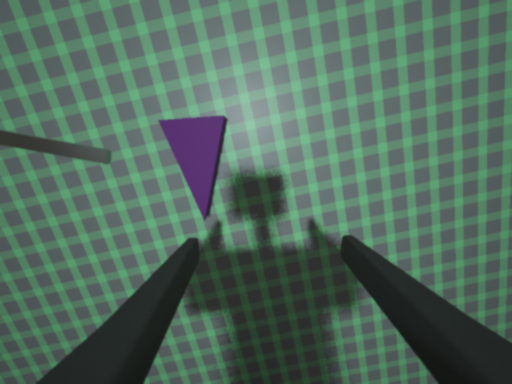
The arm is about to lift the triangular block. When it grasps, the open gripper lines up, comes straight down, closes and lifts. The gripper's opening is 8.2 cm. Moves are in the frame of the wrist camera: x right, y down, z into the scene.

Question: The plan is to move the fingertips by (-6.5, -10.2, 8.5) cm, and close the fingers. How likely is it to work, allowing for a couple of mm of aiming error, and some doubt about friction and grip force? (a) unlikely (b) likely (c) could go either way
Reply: b
